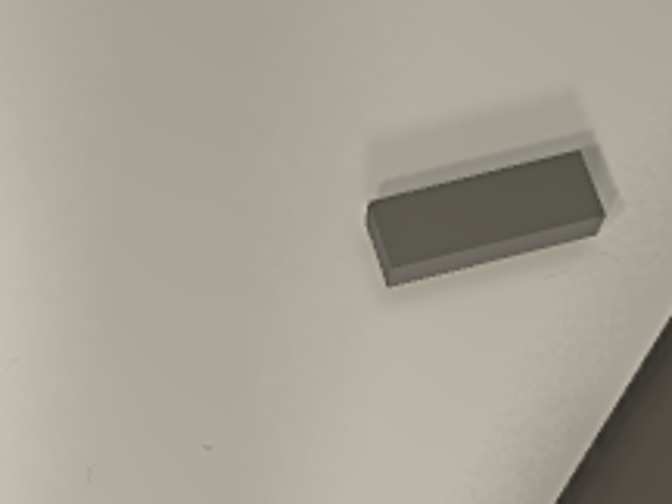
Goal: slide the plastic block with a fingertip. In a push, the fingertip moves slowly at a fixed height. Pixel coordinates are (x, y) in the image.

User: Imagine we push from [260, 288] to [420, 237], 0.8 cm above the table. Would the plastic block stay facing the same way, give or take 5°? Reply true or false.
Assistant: true
